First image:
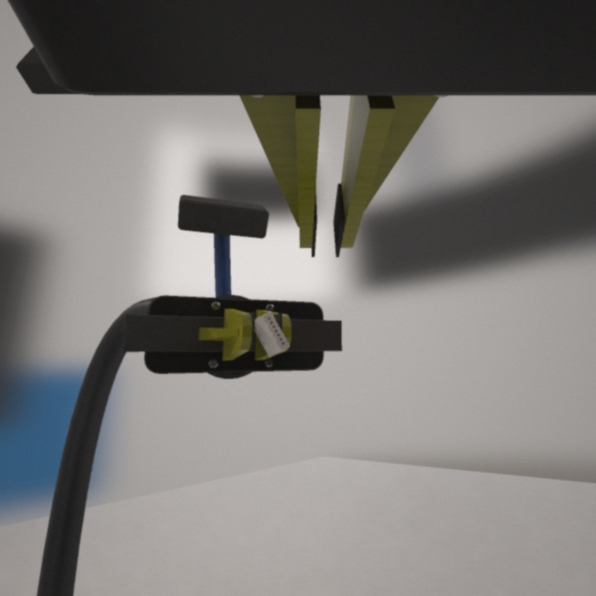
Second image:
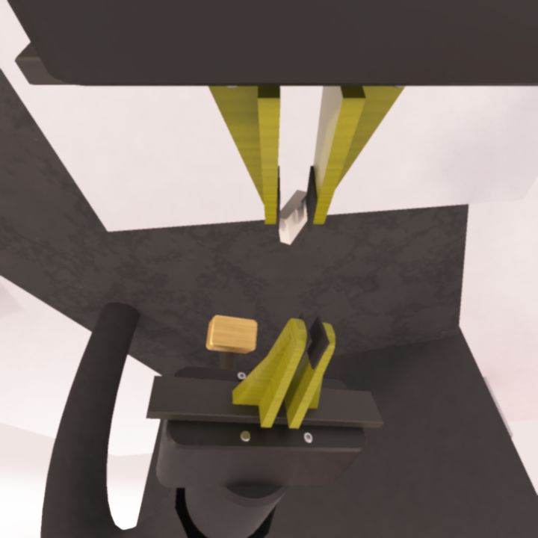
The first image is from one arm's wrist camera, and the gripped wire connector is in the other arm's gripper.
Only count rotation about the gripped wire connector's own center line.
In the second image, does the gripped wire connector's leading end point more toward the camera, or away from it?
Away

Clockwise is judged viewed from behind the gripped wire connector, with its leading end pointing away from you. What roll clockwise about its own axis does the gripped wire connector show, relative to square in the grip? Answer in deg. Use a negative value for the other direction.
30
